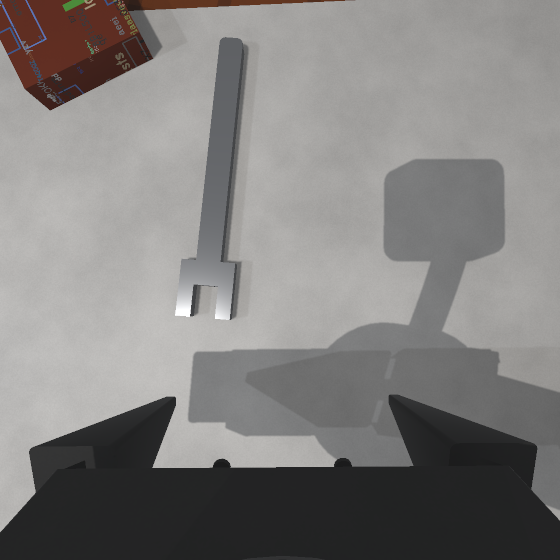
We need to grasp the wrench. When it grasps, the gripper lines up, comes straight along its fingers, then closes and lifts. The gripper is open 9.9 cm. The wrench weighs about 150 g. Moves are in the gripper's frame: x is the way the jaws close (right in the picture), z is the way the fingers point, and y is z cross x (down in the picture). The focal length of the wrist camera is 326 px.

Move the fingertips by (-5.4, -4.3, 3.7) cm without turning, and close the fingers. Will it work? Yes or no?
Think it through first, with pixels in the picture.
Open fingertips: (93, 294) and (272, 293)
Their height above the table: 0.4 cm
Way in: clear.
The fingers overlap it by 0.4 cm from their tips.
Width at the pads: 3.1 cm
Once gripped, the pads press on it about 10° from head-on.
Weight: about 150 g
Center of mass: (217, 188)
The pads can hold that.
Answer: Yes

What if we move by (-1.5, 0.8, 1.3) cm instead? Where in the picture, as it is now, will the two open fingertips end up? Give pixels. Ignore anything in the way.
(155, 400) and (349, 399)

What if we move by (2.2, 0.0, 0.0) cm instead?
(223, 400) and (435, 398)
